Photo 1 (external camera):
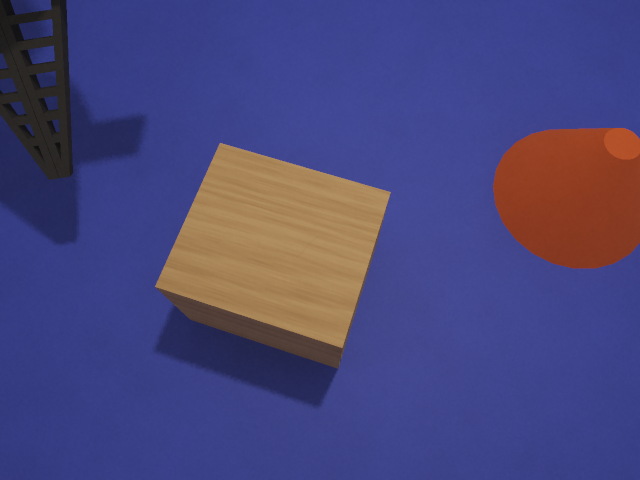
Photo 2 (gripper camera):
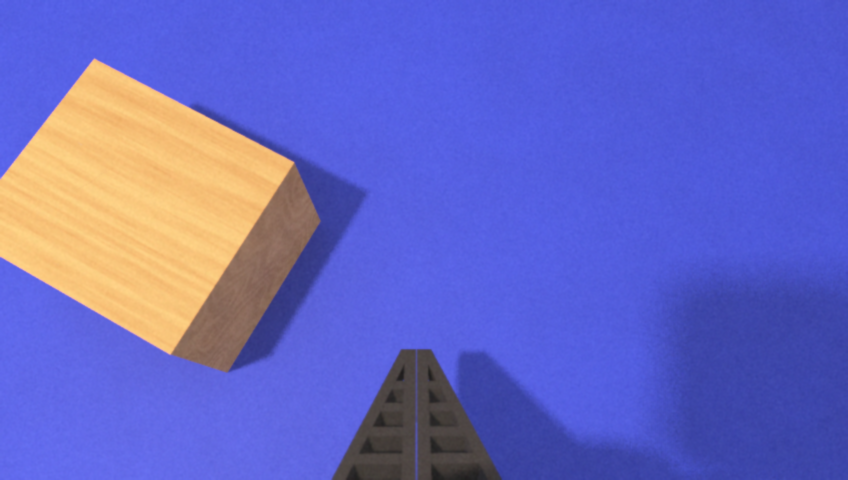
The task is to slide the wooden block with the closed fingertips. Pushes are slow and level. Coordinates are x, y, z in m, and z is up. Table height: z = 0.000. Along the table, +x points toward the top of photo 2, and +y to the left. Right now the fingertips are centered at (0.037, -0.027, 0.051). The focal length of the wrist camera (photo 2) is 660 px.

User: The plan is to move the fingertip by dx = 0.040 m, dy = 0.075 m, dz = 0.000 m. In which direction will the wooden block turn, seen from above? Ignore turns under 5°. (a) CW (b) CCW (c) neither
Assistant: c

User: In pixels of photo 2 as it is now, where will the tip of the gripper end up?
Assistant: (166, 219)

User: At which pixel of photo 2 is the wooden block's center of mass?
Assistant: (165, 226)

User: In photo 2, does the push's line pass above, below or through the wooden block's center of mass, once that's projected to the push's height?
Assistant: Through it

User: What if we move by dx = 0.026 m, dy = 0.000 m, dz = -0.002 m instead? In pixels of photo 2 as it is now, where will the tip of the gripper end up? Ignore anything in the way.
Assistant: (416, 267)

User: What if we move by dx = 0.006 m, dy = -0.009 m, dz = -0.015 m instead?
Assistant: (444, 341)
